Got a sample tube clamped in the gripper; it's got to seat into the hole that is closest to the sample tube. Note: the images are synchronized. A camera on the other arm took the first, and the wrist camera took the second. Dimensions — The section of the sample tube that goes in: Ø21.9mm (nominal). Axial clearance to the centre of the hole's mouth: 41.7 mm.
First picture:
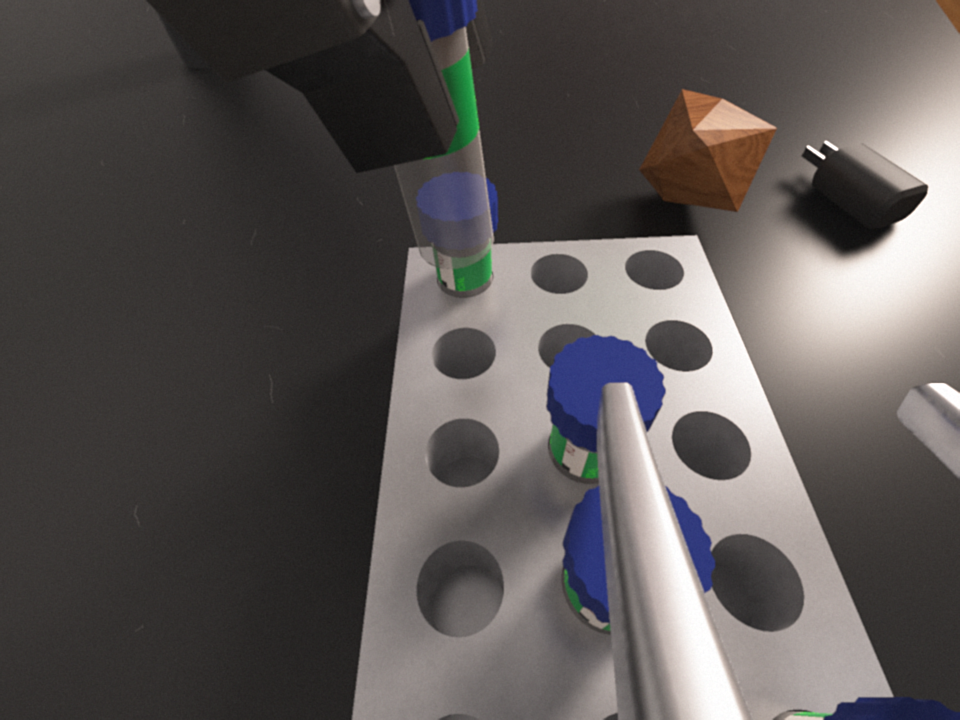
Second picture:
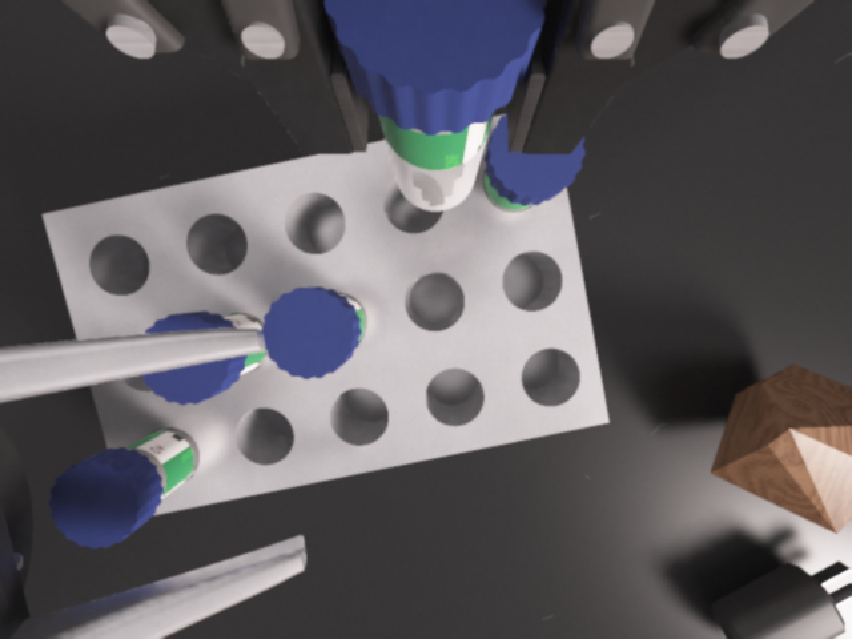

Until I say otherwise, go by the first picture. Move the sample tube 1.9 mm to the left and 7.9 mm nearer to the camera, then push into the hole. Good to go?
No. Swing the sample tube's back end 4 degrees to the right, pivoting on its tip. Then make that move, and push it straight in.
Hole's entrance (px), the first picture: x=463, y=352
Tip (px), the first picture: x=456, y=245
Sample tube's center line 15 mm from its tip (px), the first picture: x=447, y=201
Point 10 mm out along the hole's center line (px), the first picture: x=461, y=334
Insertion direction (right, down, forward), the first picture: [0.05, 0.59, 0.81]
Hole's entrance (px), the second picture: x=413, y=202
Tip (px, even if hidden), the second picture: x=435, y=172
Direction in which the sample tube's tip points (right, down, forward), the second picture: [-0.01, 0.00, 1.00]
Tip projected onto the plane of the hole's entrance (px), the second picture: x=435, y=200
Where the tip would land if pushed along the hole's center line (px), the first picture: x=467, y=334
